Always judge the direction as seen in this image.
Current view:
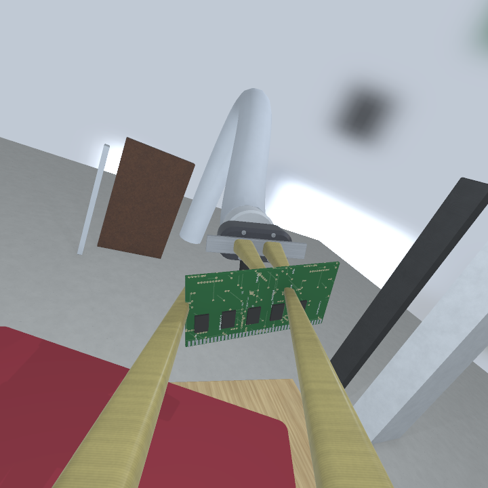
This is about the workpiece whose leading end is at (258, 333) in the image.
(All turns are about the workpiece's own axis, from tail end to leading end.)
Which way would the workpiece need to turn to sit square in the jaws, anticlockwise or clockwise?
Clockwise

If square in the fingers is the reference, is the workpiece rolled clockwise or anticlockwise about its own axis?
Anticlockwise
